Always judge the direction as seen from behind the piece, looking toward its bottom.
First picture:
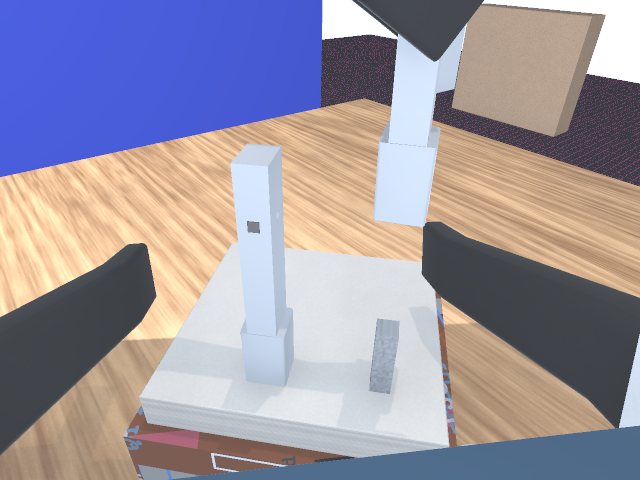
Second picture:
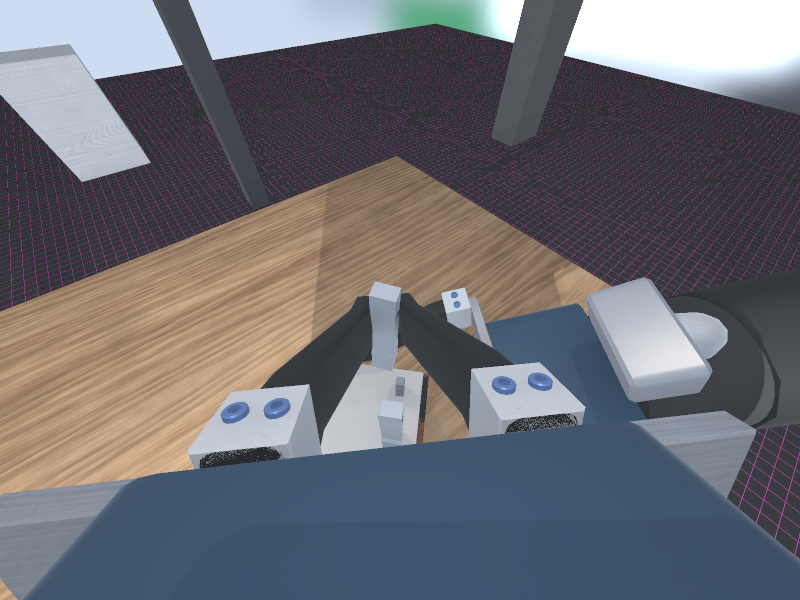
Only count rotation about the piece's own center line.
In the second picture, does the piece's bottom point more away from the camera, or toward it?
away
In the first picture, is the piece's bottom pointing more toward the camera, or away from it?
away
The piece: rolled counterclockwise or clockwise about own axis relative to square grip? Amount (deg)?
21.3 deg clockwise
